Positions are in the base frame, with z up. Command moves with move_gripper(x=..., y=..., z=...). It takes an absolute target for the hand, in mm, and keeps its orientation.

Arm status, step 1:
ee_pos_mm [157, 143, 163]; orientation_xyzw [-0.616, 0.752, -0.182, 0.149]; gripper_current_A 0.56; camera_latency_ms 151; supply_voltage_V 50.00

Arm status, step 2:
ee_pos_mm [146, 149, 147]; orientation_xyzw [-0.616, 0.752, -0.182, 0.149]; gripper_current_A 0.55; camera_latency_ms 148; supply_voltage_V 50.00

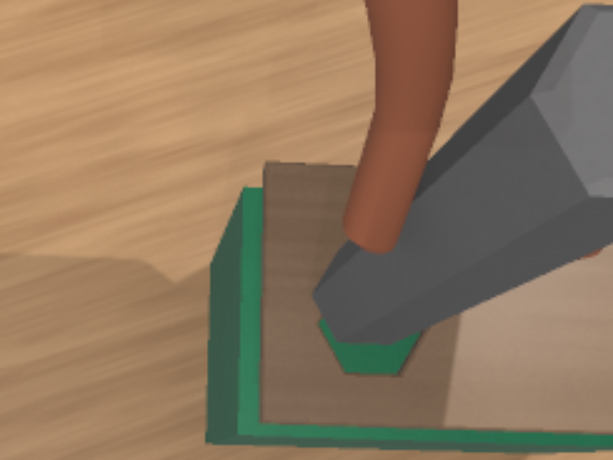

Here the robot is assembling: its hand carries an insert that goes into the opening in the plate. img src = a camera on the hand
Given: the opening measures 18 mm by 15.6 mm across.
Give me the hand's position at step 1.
[157, 143, 163]

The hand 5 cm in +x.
move_gripper(x=196, y=149, z=147)

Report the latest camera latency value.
148 ms
